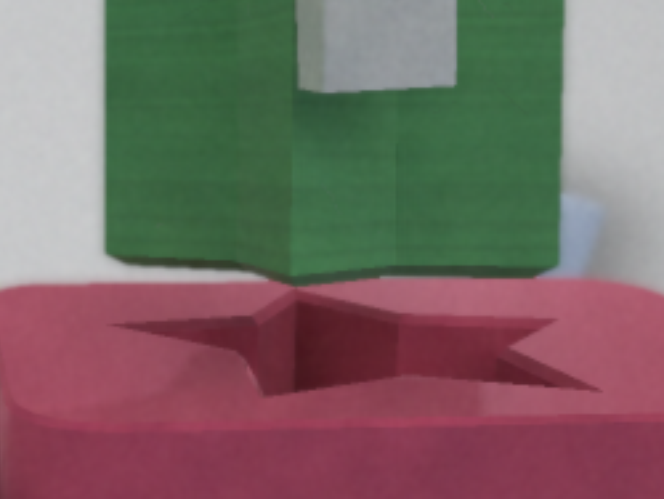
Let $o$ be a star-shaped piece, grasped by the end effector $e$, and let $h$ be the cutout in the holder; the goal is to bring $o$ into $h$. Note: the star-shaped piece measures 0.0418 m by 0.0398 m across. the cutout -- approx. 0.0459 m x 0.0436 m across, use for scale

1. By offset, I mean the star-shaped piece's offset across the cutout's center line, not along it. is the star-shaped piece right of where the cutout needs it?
no
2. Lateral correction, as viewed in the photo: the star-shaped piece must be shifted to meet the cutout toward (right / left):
Right
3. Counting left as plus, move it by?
-3 mm
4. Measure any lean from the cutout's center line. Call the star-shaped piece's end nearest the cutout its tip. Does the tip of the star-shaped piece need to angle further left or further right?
Further left
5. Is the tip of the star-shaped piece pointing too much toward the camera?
Yes
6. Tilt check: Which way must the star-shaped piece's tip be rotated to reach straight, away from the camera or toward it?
The tip must be rotated 5° away from the camera.
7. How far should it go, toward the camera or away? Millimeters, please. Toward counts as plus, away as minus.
-5 mm
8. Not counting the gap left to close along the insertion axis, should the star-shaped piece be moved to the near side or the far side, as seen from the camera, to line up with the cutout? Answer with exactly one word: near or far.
far
